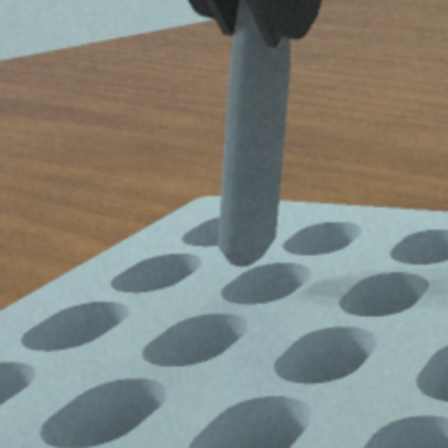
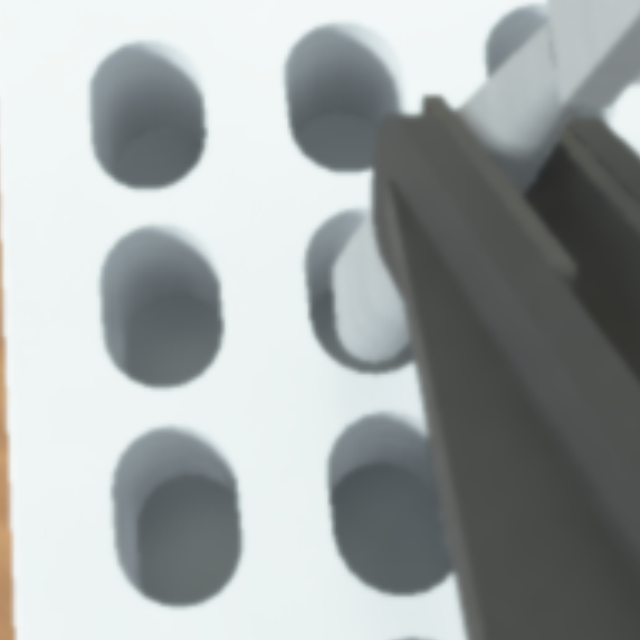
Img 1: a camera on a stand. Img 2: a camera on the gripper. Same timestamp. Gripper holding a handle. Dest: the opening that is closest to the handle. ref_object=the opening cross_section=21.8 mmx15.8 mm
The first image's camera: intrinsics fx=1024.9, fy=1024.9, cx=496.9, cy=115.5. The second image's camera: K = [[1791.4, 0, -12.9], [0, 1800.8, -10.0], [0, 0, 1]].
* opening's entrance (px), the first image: x=267, y=282
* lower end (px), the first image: x=246, y=258
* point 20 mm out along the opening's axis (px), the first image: x=258, y=191
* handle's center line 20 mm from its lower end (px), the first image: x=253, y=166
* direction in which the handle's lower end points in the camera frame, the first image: [-0.14, 0.94, 0.30]
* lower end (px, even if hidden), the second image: x=362, y=311
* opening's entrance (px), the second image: x=368, y=289
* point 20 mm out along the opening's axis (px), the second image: x=372, y=243
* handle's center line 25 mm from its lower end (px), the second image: x=409, y=251
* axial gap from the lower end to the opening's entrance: 7.2 mm
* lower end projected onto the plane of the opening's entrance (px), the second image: x=361, y=325
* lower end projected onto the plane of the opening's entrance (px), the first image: x=249, y=290

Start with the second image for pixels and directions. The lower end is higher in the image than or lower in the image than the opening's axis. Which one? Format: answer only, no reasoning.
lower

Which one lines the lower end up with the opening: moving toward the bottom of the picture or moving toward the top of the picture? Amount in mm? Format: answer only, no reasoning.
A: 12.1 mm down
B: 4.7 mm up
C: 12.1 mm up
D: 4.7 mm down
B

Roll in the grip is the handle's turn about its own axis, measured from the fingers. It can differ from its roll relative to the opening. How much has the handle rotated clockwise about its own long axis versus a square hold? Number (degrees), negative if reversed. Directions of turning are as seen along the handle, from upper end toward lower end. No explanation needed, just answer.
0.0

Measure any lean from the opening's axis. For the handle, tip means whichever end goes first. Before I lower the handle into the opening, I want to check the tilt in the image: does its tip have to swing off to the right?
Yes

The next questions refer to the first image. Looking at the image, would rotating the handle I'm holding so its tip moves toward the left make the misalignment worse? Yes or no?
Yes

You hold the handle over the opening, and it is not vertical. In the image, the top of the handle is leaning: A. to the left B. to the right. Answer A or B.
B

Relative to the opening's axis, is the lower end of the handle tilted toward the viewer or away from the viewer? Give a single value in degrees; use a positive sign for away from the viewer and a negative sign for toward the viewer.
+6.0

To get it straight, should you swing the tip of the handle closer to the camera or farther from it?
closer
